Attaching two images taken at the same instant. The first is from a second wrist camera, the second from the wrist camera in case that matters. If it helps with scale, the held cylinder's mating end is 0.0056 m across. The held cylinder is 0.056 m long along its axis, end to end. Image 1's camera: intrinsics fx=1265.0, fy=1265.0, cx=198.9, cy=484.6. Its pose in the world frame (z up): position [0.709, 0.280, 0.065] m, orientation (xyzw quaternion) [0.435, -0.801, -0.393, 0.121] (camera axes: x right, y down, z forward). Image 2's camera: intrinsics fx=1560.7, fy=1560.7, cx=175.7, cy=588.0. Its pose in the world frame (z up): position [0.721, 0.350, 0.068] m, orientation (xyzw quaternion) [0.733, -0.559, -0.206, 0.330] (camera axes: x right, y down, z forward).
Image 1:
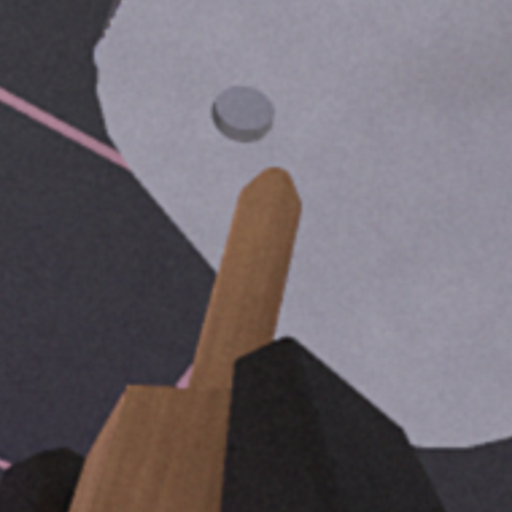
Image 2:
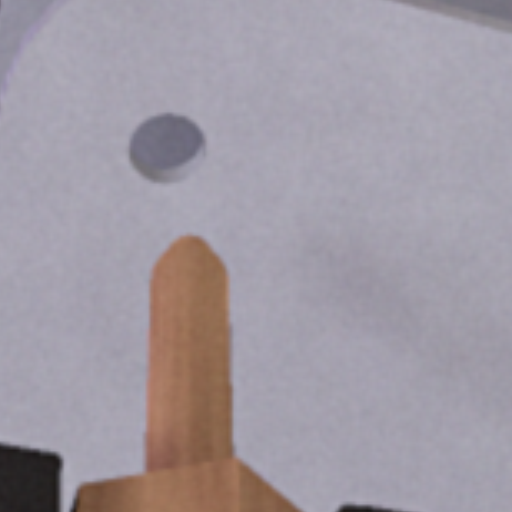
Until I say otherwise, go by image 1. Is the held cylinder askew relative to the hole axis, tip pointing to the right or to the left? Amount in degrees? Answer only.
2 degrees right
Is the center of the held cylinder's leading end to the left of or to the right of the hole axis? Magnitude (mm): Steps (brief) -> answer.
Tip at (275, 180), hole at (243, 114)
Gap along the axis ≈ 7.7 mm
Pushed straight in, it lands at (284, 132)
Its miss has a component of 44.4 px to the right
Scale that way ≈ 11.03 px/mm
Offset = 44.4 / 11.03 = 4.0 mm
Answer: 4.0 mm right
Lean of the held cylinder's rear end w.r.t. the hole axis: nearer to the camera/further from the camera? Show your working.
Tip at (275, 180)
30 mm back along its center line: (212, 439)
If it were straight, that would be at (229, 423)
The difference has a component of 19.6 px further from the camera
At about 9.68 px/mm, that's 19.6 / 9.68 = 2.0 mm
Its rear end leans asin(2.0 / 30) = 4° that way, so its tip points nearer to the camera
Answer: Further
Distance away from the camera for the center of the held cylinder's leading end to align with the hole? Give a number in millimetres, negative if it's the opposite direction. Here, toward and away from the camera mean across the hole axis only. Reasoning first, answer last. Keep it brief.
Image 1: tip at (275, 180), hole at (243, 114)
Image 2: tip at (189, 252), hole at (167, 149)
Let g be the gap along the axis, d the offset away from image 1's camera, and s the offset to the right in image 1
s ≈ 4.0 mm
In image 1 it looks 4.7 mm out along the axis: 0.53 g + 0.85 d - 0.03 s = 4.7
In image 2 it looks 0.7 mm across the axis (right is positive): -0.93 d + 0.37 s = 0.7
Solving: g = 7.7 mm, d = 0.8 mm
Answer: -0.8
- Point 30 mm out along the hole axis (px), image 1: (192, 332)
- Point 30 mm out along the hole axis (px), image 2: (198, 404)
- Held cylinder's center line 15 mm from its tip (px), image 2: (189, 381)
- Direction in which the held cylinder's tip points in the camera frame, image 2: [0.01, -0.72, 0.70]
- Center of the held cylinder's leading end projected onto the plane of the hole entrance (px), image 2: (182, 195)
